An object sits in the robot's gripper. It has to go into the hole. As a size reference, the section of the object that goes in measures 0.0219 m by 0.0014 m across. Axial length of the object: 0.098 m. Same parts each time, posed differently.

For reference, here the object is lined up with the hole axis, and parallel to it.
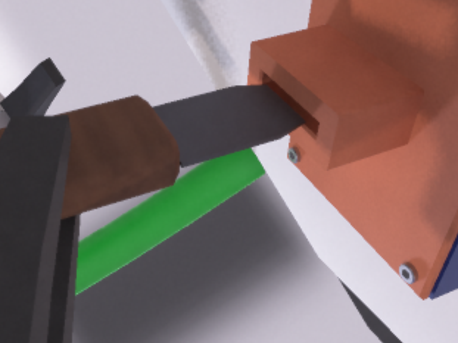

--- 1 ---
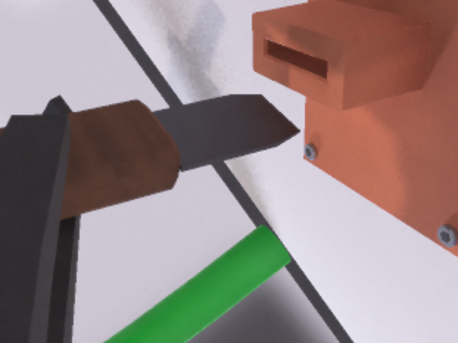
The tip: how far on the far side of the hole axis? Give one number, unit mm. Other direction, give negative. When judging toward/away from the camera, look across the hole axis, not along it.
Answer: 5.6

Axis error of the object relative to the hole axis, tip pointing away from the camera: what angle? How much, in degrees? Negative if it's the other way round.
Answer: 2

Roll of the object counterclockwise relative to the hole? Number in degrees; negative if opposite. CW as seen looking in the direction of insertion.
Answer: -13
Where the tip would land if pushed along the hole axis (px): (291, 109)

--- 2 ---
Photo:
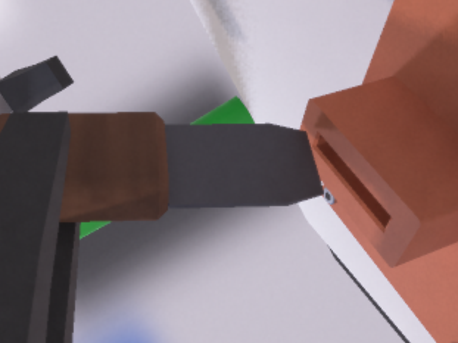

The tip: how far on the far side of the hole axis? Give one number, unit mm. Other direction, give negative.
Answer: 4.1

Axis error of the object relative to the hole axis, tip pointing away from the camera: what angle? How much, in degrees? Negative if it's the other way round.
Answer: -11

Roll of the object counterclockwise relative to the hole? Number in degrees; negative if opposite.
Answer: -3
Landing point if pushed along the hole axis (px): (328, 157)

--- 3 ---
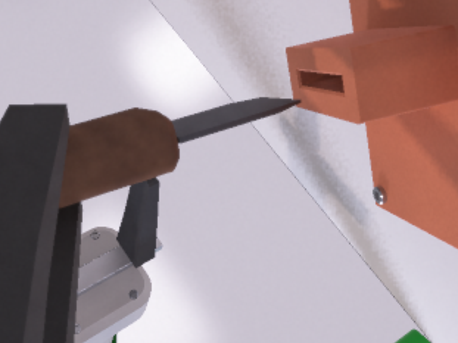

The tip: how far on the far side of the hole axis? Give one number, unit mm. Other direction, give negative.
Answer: 5.6

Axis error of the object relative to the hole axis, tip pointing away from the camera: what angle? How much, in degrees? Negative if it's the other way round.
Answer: 13

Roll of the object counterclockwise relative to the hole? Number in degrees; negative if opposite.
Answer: 0
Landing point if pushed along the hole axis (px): (311, 92)

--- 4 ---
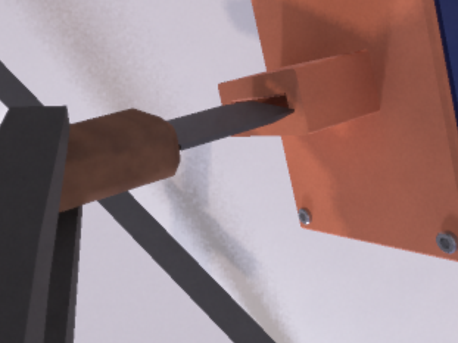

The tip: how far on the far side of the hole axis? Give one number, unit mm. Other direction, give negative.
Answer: -6.5

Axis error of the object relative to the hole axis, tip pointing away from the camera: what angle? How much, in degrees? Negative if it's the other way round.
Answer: 0

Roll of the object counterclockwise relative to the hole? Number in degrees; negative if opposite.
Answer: -11
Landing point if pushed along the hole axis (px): (272, 106)

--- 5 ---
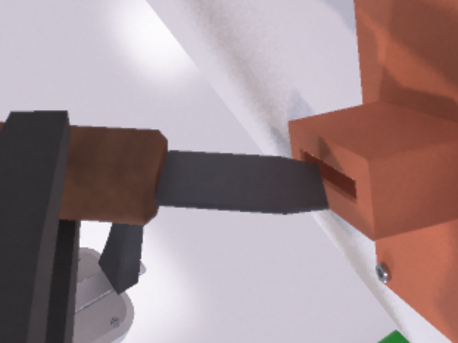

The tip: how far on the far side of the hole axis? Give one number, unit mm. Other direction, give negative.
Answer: -4.7

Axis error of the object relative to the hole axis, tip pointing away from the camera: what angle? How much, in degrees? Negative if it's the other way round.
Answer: -12

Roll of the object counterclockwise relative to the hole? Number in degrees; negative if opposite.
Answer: -10
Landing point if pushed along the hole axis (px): (337, 182)

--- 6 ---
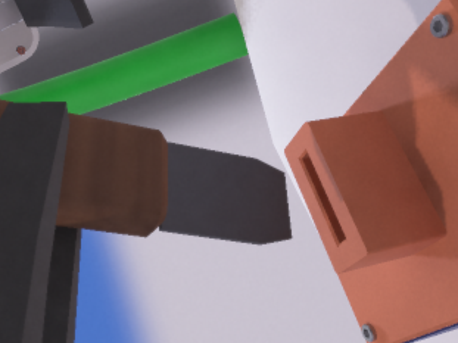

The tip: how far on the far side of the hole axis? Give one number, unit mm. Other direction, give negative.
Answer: -4.4

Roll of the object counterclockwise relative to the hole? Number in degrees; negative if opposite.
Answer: -2
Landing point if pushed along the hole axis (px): (331, 196)

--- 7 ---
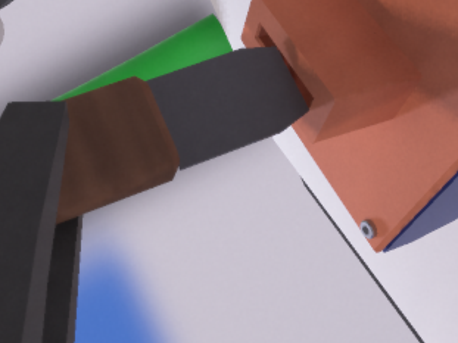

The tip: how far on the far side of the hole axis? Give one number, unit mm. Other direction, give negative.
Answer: -3.8

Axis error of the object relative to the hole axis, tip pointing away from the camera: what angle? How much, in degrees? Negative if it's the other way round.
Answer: -7

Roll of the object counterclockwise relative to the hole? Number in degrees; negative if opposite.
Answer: -14
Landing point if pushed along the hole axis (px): (294, 77)
